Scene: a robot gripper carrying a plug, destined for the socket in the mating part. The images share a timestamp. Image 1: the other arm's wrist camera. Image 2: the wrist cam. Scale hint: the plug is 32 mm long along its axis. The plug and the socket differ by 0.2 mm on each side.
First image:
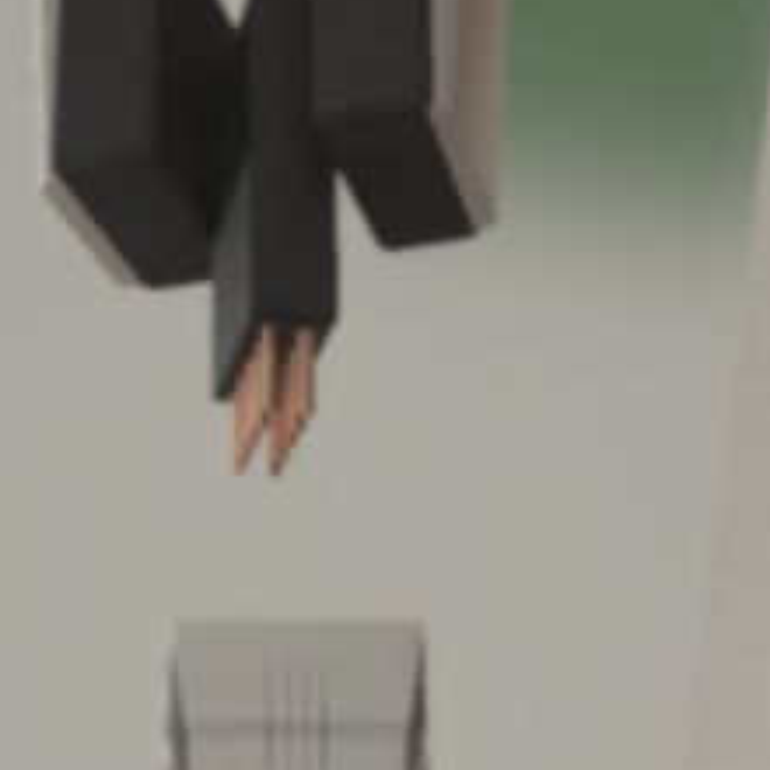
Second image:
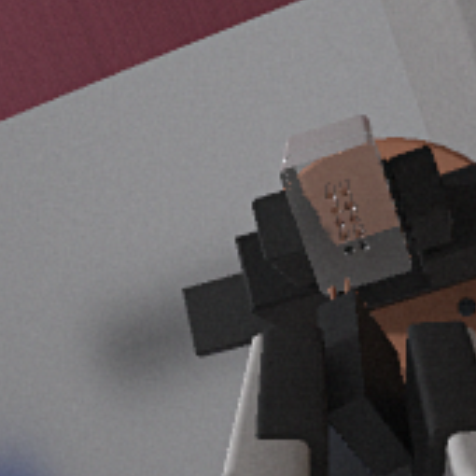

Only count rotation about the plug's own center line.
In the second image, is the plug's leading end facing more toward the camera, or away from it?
Away

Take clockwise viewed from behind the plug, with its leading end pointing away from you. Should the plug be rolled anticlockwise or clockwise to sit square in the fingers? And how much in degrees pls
Clockwise, 31 degrees
